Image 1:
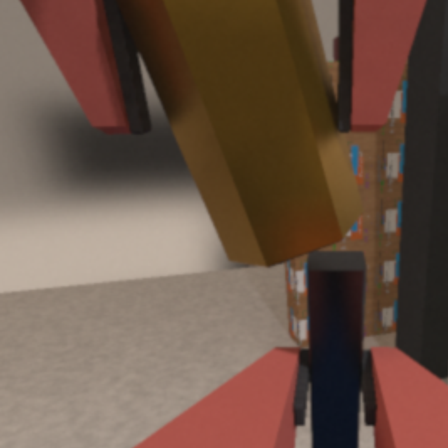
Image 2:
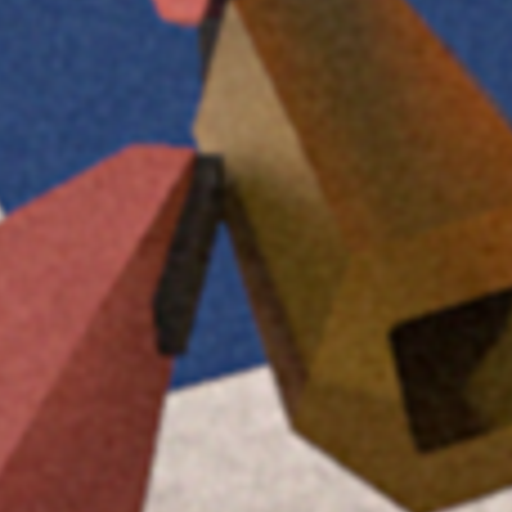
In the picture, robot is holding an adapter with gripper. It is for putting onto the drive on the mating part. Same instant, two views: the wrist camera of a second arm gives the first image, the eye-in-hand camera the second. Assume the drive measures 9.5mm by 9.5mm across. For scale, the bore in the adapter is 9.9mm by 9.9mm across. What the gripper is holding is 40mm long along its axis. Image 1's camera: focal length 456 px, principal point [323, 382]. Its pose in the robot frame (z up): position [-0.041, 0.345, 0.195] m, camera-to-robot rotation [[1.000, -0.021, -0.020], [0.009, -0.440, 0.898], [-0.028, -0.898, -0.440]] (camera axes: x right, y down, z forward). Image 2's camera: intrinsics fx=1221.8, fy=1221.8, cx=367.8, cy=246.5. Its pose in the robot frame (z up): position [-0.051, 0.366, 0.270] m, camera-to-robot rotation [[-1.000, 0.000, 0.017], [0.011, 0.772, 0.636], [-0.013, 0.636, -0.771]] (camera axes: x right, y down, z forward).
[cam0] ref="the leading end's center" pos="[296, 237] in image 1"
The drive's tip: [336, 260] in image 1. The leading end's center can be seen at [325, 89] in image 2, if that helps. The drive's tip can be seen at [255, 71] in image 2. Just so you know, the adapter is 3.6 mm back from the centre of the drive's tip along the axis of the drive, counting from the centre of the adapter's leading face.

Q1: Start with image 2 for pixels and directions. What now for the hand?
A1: Tilt the adapter's tail end 16 deg left and 5 deg away from the camera, pivoting on its leading end. Twist it 11 deg clockwise, as seen from its tail end. Shift the adapter 6.1 mm left and 1.5 mm away from the camera. Then push it straight on.
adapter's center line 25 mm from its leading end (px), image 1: [234, 51]
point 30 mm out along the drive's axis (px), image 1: [338, 27]
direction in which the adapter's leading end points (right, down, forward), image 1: [0.29, 0.79, 0.54]
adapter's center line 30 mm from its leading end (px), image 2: [433, 278]
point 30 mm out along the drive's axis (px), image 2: [202, 261]
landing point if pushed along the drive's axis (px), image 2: [328, 71]
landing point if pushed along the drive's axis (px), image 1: [297, 260]
